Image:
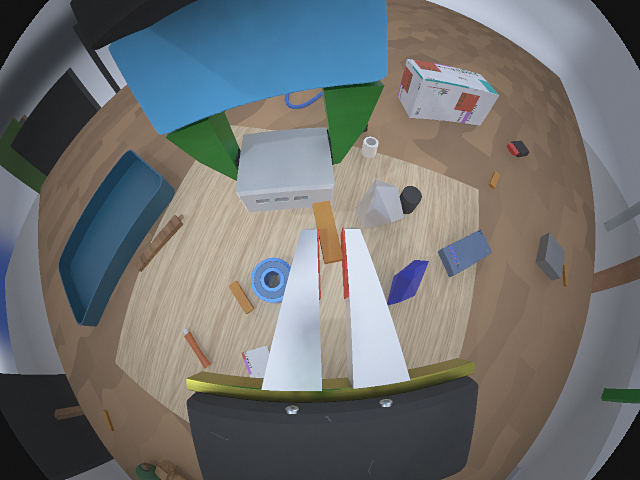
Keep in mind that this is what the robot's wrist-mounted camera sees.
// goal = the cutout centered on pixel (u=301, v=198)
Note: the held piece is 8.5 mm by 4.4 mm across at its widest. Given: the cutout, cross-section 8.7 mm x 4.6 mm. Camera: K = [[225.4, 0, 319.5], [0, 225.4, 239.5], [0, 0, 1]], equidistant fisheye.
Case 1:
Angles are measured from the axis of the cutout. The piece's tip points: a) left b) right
a

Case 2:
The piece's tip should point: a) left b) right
b

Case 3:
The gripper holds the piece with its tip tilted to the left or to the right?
The tip is tilted to the left.

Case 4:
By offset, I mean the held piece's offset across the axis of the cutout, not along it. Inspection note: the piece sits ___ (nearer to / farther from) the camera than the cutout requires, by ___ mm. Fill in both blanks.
Nearer to, 26.6 mm

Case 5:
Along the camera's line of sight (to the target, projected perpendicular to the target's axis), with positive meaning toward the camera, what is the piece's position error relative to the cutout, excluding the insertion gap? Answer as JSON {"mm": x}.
{"mm": 26.6}

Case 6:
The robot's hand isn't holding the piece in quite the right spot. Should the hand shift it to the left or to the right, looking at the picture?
It should shift it to the left.

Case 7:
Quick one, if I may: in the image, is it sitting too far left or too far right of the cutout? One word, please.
right

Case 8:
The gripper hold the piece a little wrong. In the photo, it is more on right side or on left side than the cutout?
Right side
